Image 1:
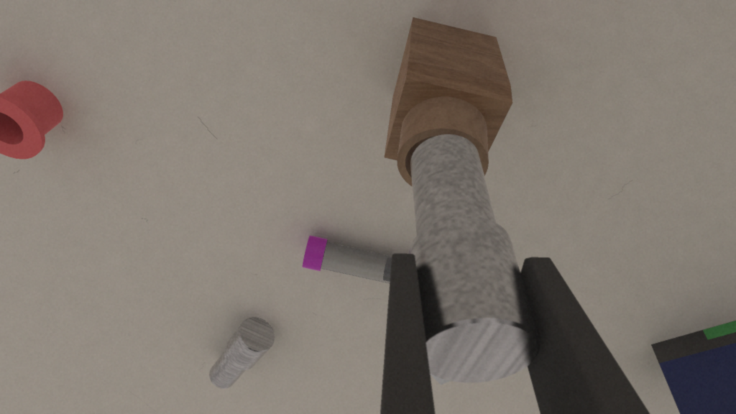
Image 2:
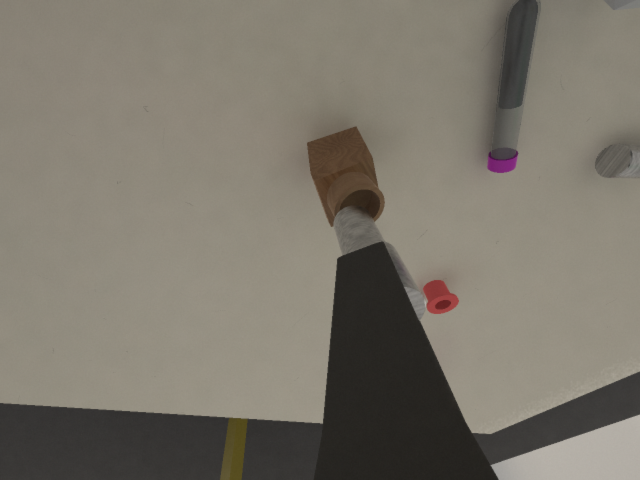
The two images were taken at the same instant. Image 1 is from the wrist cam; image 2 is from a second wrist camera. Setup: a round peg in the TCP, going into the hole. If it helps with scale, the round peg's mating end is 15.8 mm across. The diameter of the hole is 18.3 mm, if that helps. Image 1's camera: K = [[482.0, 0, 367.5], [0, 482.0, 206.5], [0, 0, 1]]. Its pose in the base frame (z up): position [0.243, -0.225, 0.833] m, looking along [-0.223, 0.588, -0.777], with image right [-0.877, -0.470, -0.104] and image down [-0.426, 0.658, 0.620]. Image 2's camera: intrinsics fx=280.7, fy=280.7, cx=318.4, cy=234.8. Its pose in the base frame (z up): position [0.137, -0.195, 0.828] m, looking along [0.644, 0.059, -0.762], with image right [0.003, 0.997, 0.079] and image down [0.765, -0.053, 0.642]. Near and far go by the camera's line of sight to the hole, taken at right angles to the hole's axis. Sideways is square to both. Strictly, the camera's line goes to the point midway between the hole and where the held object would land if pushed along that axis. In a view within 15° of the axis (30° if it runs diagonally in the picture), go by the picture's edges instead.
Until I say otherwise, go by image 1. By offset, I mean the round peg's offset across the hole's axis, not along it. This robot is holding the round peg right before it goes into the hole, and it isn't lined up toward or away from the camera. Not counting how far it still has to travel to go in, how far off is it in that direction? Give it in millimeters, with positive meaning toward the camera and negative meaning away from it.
+5.6 mm

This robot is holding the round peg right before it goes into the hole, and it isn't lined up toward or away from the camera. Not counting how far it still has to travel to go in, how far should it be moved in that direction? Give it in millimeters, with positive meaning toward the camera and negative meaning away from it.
-5.6 mm
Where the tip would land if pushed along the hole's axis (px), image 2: (348, 215)

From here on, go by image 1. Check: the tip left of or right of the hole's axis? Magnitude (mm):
0.6 mm right
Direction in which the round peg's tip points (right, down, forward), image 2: [-0.11, -0.54, 0.83]
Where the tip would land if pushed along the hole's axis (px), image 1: (445, 146)
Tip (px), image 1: (444, 162)
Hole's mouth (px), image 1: (442, 164)
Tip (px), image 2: (352, 222)
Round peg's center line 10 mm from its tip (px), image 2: (357, 235)

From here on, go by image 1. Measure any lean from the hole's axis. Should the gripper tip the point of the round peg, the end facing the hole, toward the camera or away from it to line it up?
Toward the camera

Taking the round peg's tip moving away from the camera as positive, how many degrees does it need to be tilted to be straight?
-4°
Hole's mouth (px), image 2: (359, 208)
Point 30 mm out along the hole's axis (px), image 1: (437, 262)
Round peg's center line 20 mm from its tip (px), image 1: (455, 224)

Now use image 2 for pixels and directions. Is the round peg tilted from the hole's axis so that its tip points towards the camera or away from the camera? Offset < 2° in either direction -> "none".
Away
